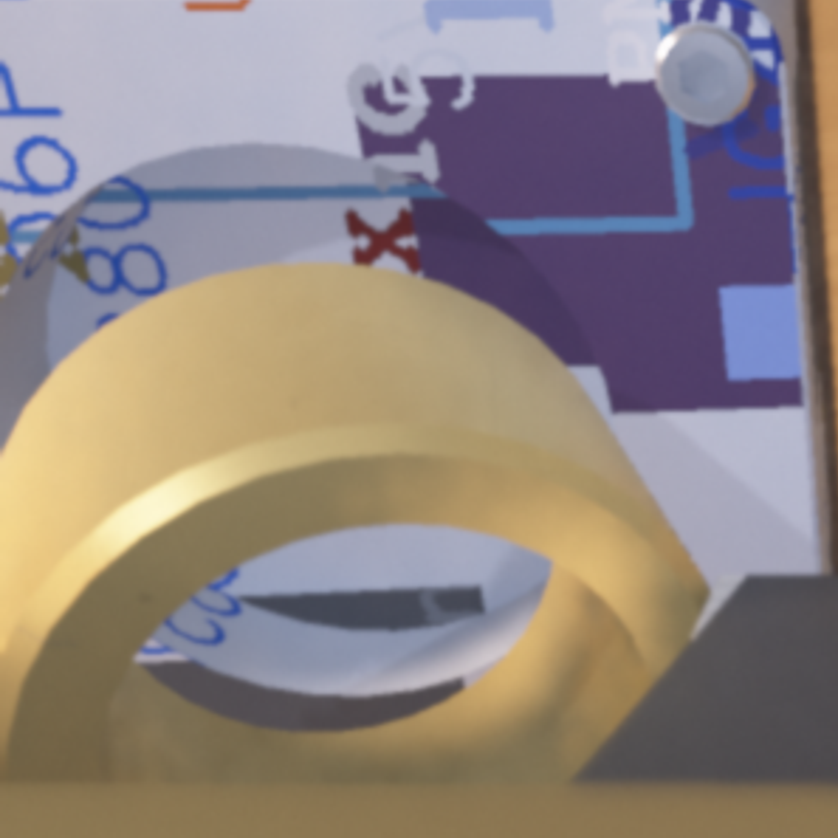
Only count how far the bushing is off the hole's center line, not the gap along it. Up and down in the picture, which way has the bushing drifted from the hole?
Down
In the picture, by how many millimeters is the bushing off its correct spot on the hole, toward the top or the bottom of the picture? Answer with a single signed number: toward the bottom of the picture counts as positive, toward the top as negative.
+1.7 mm
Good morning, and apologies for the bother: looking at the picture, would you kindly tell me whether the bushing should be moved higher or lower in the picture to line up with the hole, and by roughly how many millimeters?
Higher, by 1.7 mm
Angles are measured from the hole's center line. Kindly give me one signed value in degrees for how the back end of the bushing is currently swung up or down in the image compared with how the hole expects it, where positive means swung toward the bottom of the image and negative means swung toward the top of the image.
+4°
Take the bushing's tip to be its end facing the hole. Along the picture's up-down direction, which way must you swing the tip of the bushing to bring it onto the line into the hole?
Downward
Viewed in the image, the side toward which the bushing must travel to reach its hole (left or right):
Left
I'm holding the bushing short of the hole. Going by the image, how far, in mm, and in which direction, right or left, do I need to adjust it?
4.9 mm, left
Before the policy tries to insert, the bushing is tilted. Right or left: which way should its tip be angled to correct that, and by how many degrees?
Right, 19 degrees
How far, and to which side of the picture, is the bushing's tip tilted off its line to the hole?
19° to the left
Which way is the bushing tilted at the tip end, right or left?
Left
